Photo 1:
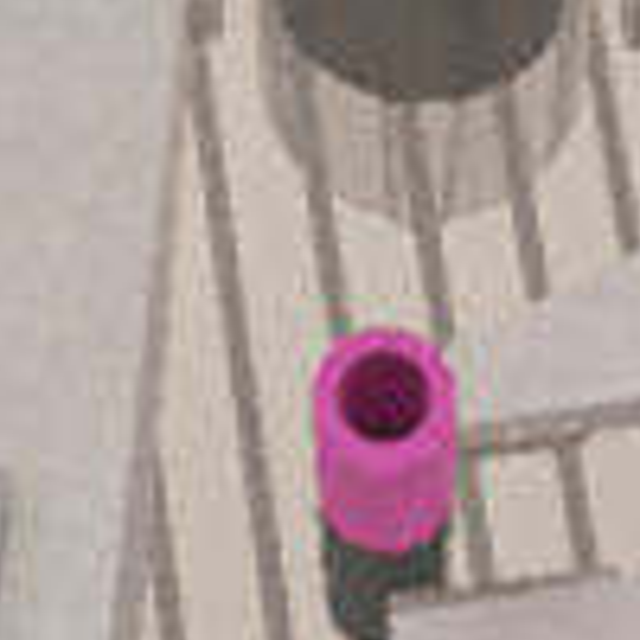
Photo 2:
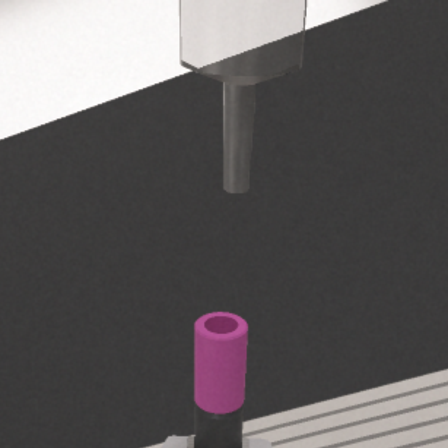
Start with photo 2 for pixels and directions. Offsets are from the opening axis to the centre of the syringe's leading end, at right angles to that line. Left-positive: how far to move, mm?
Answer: 2 mm

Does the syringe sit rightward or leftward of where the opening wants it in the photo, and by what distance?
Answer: Rightward, 2 mm

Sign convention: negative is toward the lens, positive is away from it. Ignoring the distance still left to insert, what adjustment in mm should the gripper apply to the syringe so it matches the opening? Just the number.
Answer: 3

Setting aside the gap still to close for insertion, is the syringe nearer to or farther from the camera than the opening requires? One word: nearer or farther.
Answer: nearer

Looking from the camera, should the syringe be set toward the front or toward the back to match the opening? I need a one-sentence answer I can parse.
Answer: It should be set toward the back.
